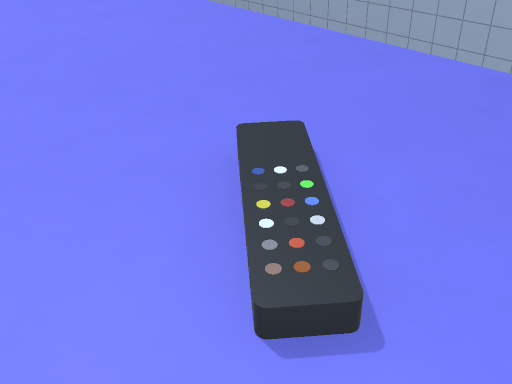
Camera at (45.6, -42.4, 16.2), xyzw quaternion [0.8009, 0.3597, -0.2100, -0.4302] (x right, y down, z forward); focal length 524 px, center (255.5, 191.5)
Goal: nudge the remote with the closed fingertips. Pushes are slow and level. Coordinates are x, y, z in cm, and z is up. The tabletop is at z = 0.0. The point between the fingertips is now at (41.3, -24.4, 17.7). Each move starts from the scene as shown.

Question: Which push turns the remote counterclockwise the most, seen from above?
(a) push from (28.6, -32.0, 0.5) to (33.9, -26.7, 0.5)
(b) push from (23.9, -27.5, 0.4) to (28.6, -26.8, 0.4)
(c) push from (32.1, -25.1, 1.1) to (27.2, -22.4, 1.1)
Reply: (a)

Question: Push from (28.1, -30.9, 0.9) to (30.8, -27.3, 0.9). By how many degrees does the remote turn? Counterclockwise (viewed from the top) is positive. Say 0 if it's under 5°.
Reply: 21

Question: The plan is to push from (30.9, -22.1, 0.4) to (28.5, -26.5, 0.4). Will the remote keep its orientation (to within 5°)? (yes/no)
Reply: no

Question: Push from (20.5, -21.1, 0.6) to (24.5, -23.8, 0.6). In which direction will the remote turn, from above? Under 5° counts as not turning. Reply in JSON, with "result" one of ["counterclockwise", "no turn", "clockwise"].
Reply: {"result": "no turn"}
